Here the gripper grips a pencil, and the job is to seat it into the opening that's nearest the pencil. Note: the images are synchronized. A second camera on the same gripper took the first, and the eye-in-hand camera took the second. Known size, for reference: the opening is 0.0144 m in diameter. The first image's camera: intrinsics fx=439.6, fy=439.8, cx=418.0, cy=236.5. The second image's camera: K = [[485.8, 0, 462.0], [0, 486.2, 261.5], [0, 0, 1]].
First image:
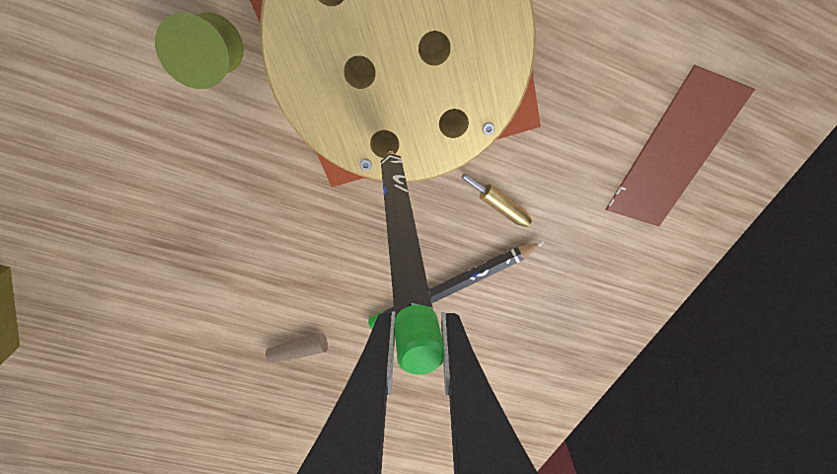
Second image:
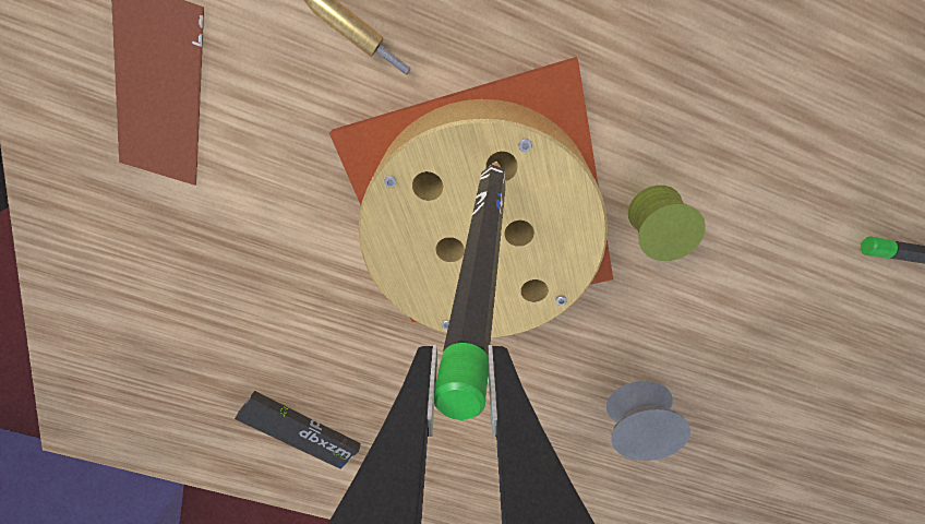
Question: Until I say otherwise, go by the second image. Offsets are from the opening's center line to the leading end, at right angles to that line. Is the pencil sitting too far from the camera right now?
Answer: No
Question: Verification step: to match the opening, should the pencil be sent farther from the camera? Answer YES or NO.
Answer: YES
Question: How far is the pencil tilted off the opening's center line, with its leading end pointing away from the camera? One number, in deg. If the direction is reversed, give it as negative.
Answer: 0
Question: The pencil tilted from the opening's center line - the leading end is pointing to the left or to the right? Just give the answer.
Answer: Right
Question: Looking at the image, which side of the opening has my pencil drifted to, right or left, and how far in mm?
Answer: Left, 2.3 mm
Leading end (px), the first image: (390, 151)
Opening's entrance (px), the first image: (384, 144)
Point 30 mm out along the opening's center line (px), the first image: (382, 167)
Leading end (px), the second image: (496, 162)
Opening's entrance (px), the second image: (501, 166)
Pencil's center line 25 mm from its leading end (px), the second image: (492, 185)
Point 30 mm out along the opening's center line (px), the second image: (504, 193)
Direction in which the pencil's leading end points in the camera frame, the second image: [0.11, -0.53, 0.84]
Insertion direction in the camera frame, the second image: [0.04, -0.52, 0.85]
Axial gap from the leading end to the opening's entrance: 2.7 mm
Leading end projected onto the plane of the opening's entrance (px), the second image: (496, 160)
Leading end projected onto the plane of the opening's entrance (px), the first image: (390, 150)
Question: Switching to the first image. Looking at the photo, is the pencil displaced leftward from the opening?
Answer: No
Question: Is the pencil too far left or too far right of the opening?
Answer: right
